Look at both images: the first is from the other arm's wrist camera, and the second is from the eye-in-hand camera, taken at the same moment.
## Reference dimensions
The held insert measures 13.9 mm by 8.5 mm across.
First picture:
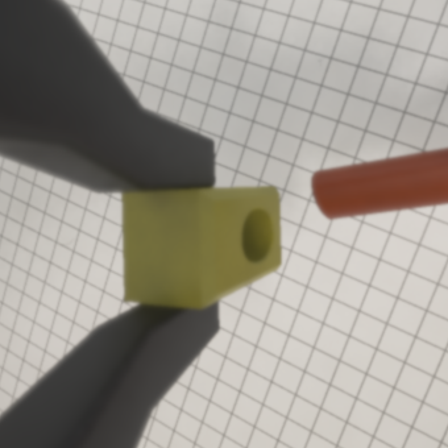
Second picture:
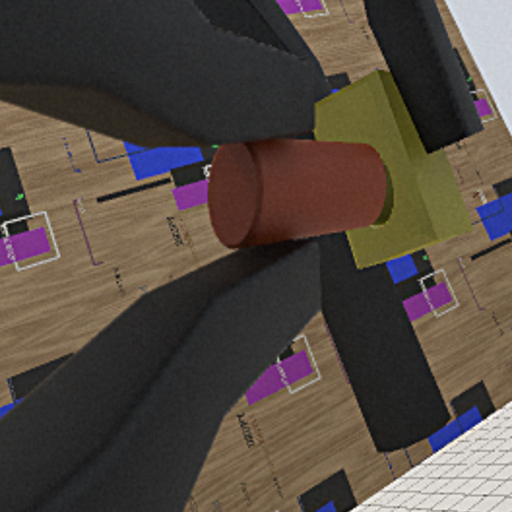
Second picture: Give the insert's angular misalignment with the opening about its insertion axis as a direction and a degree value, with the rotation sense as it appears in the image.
clockwise 22 deg
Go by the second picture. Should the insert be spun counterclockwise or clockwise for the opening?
Counterclockwise
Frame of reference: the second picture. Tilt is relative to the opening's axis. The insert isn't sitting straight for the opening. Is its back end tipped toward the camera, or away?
Toward
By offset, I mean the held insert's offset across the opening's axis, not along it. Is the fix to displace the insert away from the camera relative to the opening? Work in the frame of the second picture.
Yes
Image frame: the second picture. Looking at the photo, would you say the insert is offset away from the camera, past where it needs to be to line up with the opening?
No
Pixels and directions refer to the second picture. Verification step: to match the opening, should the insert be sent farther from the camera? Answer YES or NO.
YES
